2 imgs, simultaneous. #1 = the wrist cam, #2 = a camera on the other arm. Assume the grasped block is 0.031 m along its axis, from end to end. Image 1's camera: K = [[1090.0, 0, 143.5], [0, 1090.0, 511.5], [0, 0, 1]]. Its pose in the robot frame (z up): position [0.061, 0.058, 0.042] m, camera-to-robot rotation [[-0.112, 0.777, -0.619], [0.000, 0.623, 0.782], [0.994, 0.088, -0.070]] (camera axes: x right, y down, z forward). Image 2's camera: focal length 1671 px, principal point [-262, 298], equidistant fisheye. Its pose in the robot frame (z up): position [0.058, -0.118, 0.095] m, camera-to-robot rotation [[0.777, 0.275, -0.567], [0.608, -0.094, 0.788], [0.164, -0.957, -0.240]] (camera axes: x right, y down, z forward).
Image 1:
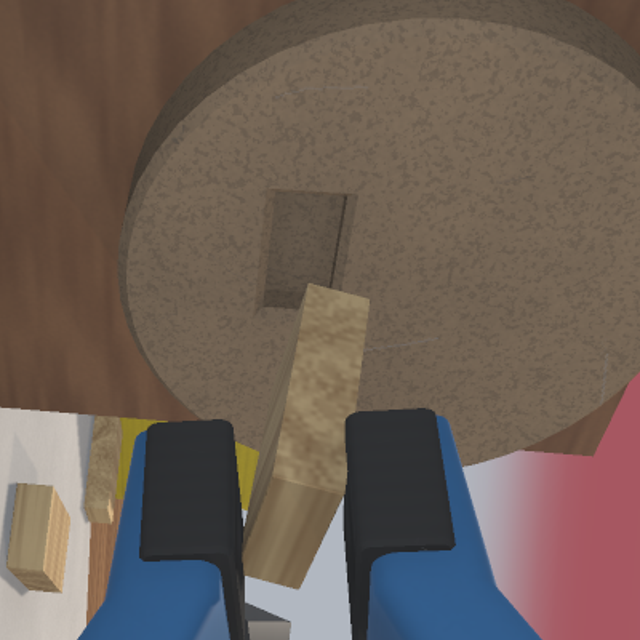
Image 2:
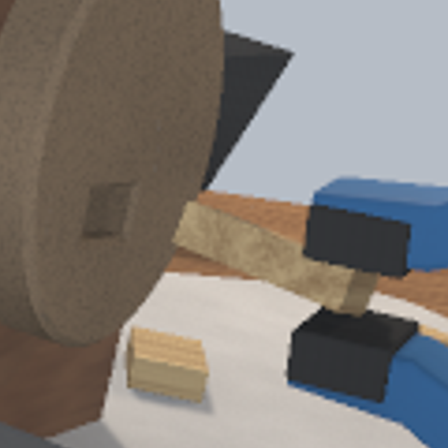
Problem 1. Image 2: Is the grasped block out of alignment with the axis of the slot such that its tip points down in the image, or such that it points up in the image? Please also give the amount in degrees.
5.8 deg up

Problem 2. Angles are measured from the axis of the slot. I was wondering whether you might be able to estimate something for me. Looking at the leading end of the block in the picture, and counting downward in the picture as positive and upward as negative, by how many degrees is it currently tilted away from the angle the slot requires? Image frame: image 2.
-5.8°

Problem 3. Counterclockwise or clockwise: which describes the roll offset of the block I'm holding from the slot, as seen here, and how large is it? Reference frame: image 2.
Clockwise, 8.6°.

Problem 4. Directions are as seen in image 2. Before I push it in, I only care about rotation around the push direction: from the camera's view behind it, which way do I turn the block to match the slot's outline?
Counterclockwise

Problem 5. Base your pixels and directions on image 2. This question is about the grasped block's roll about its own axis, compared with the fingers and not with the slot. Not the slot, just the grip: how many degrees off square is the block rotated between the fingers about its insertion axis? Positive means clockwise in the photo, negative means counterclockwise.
16.4°

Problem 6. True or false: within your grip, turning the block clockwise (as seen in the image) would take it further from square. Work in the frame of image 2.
True

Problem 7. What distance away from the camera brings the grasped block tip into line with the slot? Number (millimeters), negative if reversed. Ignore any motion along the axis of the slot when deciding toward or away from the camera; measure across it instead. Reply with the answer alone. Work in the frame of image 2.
0.5

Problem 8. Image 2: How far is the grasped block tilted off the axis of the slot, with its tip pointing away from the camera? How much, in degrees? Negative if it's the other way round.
0.1

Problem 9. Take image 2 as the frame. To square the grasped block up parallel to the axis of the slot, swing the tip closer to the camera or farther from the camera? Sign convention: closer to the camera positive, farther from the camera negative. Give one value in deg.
0.1

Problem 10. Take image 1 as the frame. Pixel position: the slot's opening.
[302, 260]

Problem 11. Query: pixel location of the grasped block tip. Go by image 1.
[319, 344]

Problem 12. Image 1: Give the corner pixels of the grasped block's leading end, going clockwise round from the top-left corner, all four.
[308, 282], [370, 298], [328, 400], [272, 385]

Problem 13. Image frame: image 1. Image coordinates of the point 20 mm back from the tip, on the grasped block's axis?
[299, 459]

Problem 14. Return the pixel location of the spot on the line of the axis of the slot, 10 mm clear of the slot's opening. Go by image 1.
[300, 309]

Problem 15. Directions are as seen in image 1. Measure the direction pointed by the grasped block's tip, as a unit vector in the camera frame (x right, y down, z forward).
[0.21, -0.75, 0.62]

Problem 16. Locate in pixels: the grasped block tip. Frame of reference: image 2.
[197, 225]

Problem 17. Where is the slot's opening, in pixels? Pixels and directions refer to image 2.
[110, 215]

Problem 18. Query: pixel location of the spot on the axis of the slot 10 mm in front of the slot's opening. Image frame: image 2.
[161, 229]

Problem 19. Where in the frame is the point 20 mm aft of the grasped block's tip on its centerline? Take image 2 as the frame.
[299, 268]

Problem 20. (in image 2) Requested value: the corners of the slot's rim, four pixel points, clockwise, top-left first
[92, 191], [138, 187], [127, 236], [82, 243]

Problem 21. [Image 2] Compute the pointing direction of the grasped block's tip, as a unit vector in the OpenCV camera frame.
[-0.75, -0.37, 0.55]

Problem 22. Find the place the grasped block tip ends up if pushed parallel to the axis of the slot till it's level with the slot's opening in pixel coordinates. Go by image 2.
[113, 201]

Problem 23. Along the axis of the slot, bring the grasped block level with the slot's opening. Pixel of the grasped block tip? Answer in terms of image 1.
[320, 260]

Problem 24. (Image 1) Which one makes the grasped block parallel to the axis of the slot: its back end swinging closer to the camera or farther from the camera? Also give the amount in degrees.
1.6 deg farther
